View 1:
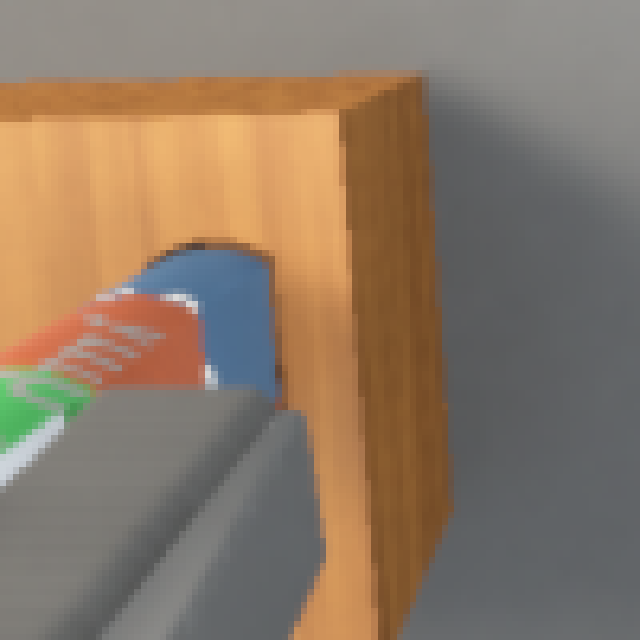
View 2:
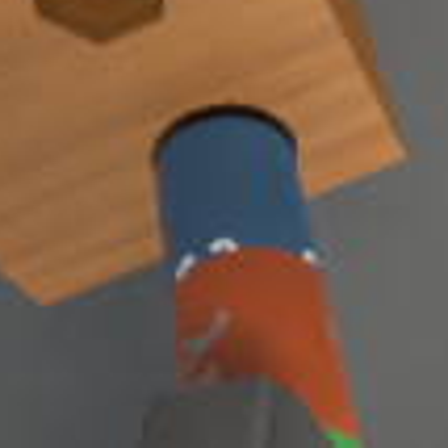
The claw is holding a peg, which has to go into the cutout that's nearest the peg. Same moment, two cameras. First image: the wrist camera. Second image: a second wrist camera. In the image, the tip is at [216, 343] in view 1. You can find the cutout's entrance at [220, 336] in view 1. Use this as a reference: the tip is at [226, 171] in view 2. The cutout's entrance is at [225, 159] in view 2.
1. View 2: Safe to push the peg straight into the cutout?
Yes. It's lined up and straight, so slide it straight in.
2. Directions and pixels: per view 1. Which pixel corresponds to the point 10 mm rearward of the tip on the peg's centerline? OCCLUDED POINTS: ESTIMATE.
[174, 377]
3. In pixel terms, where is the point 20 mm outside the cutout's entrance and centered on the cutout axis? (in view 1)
[132, 407]
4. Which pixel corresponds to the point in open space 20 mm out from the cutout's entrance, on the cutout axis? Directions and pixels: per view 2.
[251, 310]
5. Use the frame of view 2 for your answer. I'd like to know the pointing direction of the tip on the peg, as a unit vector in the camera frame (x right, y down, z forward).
[-0.22, -0.82, 0.54]
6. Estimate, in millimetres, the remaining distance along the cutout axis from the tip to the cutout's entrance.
1.6 mm
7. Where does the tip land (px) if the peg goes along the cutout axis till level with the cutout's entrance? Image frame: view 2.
[224, 160]
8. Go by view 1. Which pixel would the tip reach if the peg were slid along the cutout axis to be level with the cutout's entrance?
[222, 338]
